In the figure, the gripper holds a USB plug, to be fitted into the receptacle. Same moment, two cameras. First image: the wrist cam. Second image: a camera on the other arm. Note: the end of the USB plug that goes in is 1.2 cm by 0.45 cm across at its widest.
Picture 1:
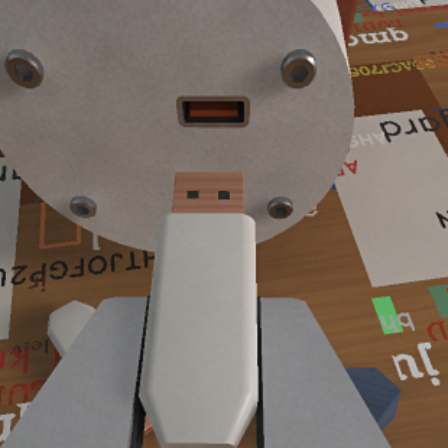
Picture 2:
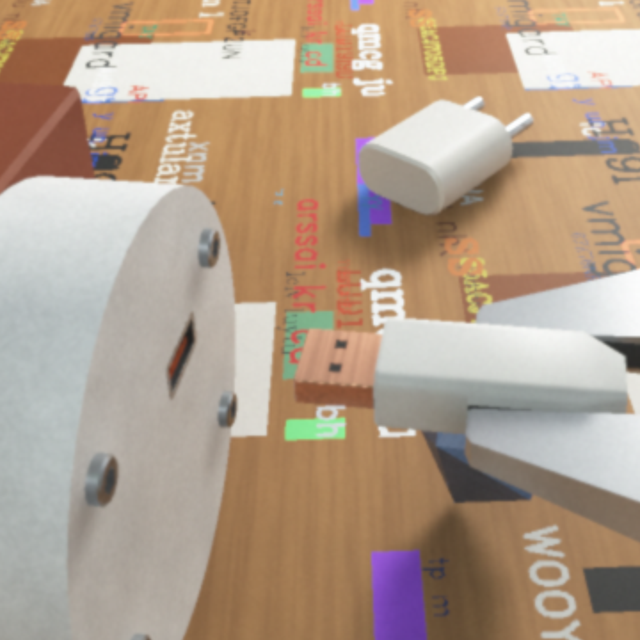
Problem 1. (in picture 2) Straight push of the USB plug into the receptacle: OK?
Yes. It's lined up and straight, so slide it straight in.
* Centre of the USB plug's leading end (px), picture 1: [210, 180]
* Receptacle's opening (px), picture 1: [213, 112]
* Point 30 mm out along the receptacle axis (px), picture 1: [208, 230]
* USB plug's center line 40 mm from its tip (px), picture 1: [200, 392]
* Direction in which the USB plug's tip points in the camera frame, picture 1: [0.01, -0.89, 0.46]
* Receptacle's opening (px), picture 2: [181, 354]
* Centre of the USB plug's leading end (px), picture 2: [301, 364]
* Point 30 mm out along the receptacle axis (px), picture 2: [376, 370]
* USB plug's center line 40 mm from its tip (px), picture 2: [570, 386]
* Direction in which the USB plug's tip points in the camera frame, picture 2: [-0.99, -0.05, 0.13]
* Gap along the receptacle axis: 18.7 mm
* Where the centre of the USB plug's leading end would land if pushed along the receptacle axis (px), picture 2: [181, 354]
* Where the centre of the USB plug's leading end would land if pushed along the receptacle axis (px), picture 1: [213, 112]
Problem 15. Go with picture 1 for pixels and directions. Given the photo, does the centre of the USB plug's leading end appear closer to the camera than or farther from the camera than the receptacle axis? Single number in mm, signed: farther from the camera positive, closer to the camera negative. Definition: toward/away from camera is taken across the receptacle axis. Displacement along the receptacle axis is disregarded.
0.0
